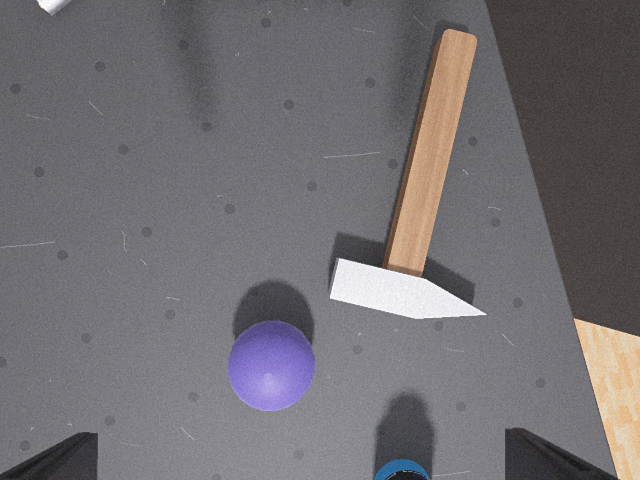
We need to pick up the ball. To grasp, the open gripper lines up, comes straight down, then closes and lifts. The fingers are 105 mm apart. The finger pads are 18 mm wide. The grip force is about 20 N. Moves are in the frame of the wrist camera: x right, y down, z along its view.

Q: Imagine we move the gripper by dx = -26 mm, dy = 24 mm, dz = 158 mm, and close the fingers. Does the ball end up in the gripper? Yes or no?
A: Yes

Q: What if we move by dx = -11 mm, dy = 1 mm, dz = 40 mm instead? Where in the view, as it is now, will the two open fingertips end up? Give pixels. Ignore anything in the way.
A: [124, 411] and [427, 408]

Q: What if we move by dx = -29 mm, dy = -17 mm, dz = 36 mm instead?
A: [63, 361] and [377, 359]

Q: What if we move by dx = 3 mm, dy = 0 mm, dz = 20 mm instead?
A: [140, 434] and [488, 430]
